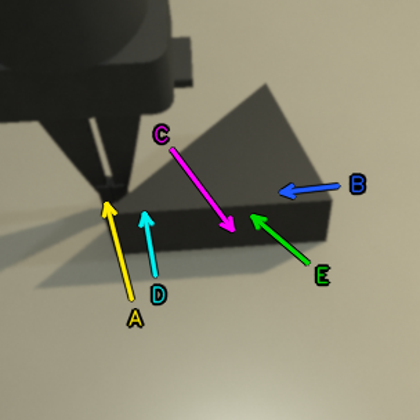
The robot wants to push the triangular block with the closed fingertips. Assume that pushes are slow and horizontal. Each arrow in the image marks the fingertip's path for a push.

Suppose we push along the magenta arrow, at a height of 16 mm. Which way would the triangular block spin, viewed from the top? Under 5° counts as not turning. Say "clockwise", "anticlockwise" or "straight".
anticlockwise
